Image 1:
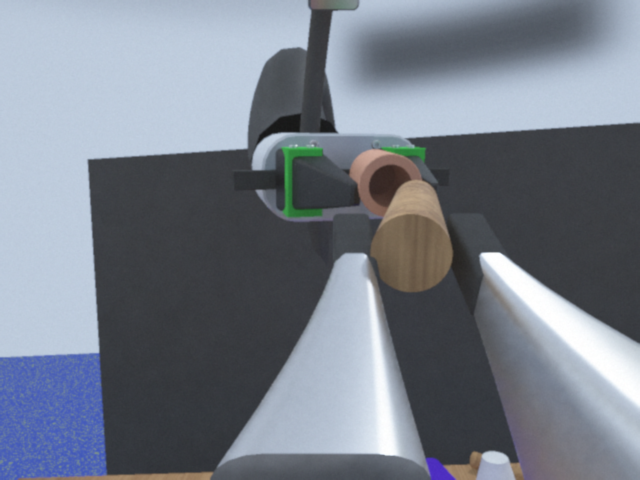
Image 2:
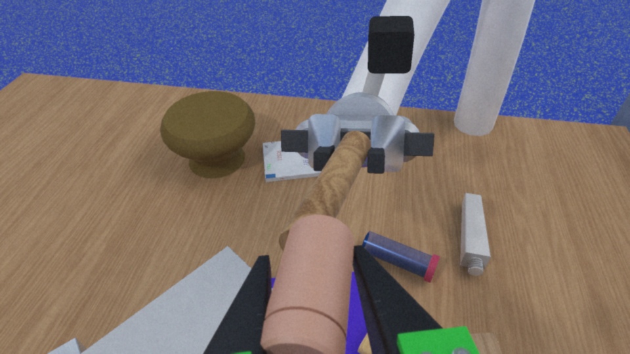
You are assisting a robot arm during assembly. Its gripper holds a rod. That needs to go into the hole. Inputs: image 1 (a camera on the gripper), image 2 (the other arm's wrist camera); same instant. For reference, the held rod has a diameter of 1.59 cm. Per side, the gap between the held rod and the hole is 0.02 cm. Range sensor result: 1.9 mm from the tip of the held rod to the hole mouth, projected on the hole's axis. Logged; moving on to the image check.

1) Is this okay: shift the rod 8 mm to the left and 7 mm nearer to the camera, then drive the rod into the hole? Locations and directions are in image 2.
No. That move goes the wrong way. Tilt the rod's rear end 12 deg to the left and 4 deg further from the camera, pivoting on its tip. Move the rod 8 mm to the right and 7 mm nearer to the camera. Then guide it straight in.
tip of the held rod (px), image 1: x=415, y=201
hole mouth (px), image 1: x=390, y=186
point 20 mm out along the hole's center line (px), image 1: x=399, y=193
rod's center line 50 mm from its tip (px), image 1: x=413, y=224
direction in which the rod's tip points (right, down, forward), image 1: [0.21, -0.19, 0.96]
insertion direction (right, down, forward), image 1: [0.00, -0.22, 0.98]
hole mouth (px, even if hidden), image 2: x=321, y=240
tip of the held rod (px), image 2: x=297, y=246
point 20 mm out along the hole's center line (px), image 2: x=327, y=207
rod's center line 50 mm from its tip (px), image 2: x=337, y=176
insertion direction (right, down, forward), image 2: [-0.14, 0.53, -0.83]
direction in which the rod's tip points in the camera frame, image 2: [-0.35, 0.53, -0.77]
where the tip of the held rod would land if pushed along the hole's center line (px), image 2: x=297, y=249
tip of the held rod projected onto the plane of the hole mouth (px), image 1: x=414, y=200
